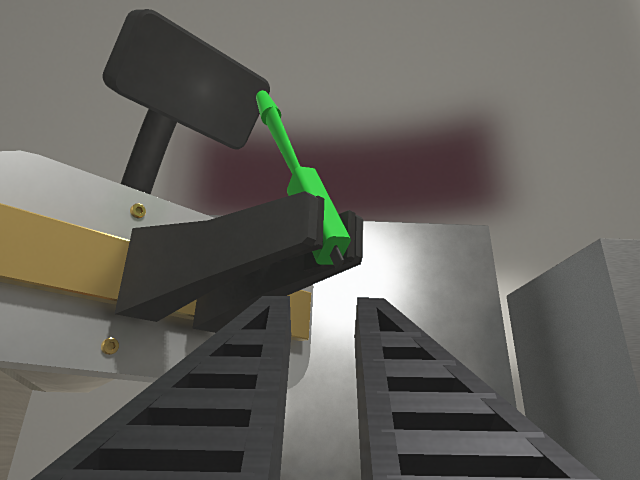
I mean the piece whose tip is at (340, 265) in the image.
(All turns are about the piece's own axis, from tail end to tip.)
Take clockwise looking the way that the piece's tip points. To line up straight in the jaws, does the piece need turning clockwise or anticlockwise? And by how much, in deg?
Anticlockwise, 19.1 deg
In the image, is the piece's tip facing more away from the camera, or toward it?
Toward
